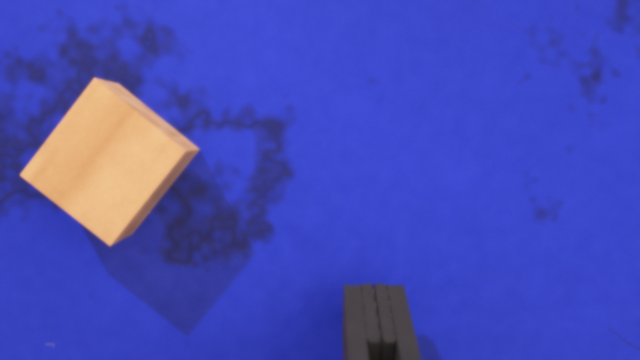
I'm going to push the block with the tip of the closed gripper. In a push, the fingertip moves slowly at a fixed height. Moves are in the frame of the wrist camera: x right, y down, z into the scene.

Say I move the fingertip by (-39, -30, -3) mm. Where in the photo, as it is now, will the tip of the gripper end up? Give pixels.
(167, 158)

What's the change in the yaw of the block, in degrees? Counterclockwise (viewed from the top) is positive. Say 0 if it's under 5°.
30
